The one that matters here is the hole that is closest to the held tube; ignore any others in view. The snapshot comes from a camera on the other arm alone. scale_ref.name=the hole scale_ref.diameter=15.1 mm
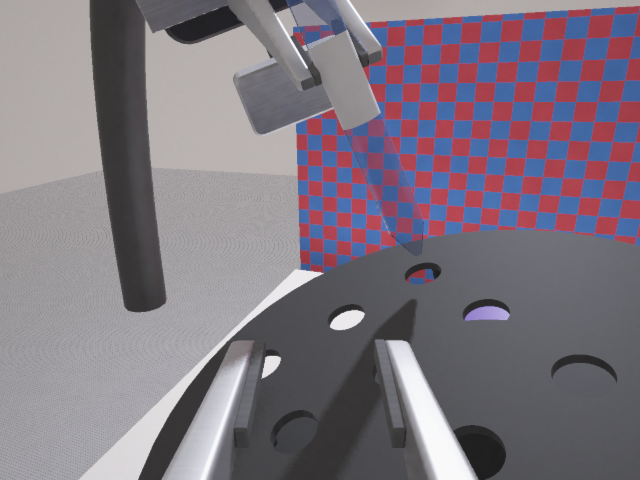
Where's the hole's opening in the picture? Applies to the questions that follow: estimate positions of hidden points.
(422, 273)
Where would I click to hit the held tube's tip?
(417, 253)
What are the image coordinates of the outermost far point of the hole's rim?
(419, 263)
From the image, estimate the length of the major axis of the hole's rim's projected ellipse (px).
38 px
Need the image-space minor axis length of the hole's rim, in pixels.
21 px
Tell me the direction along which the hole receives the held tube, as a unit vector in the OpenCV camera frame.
[0.32, 0.84, 0.43]
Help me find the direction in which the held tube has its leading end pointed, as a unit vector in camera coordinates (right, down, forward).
[0.43, 0.83, 0.36]
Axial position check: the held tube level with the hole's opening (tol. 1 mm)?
No
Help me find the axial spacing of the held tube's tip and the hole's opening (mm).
11.2 mm
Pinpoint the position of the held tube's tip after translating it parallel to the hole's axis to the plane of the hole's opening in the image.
(424, 276)
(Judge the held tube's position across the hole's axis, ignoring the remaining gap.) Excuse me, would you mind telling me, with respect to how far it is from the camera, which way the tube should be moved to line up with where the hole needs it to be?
Farther from the camera
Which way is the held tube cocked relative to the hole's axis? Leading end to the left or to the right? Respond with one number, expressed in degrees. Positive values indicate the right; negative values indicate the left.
6
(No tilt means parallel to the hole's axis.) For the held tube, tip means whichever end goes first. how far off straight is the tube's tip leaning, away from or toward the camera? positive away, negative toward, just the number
-3°
